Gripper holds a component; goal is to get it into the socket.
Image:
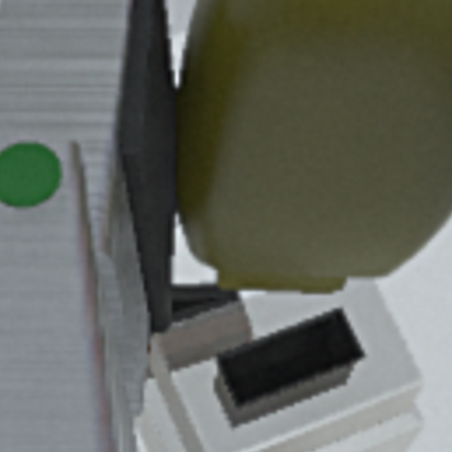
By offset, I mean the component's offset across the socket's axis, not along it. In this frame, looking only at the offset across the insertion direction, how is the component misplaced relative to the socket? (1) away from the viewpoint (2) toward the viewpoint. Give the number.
1
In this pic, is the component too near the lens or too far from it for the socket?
Too far
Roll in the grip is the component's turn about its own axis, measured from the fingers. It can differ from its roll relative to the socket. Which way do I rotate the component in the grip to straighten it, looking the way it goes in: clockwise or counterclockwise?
clockwise
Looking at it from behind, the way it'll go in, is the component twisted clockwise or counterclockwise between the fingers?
counterclockwise
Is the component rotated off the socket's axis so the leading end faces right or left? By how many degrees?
Left, 1.1°
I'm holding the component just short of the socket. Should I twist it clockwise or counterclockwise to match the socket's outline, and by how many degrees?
Counterclockwise, 22.9 degrees.
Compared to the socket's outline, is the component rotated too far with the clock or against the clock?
with
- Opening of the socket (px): (290, 357)
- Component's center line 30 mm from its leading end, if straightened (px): (324, 113)
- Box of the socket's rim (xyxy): [219, 312, 359, 402]
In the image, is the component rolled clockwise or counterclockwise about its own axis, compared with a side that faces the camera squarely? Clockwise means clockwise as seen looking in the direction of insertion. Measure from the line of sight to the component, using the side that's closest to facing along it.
Counterclockwise
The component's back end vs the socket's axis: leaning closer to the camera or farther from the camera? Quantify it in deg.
Farther, 10.3°
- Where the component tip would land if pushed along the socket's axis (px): (262, 321)
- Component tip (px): (275, 277)
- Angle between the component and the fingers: 90.4°
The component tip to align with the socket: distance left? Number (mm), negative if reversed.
-3.4
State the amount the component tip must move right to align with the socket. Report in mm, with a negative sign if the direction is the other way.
3.4
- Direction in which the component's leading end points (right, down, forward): [-0.20, 0.64, 0.74]
